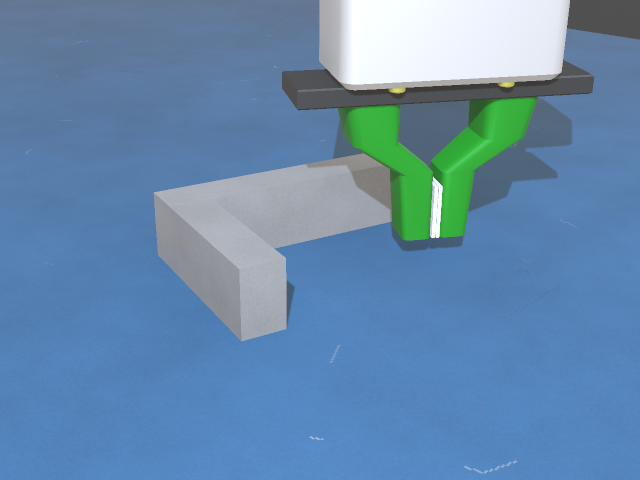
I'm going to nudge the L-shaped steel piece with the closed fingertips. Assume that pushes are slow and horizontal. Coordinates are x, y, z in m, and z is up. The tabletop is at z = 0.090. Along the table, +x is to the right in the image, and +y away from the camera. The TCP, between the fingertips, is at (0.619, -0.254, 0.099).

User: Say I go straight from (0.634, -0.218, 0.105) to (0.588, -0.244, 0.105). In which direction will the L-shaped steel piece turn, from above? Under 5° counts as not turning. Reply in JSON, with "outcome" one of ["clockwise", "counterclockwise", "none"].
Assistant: {"outcome": "none"}
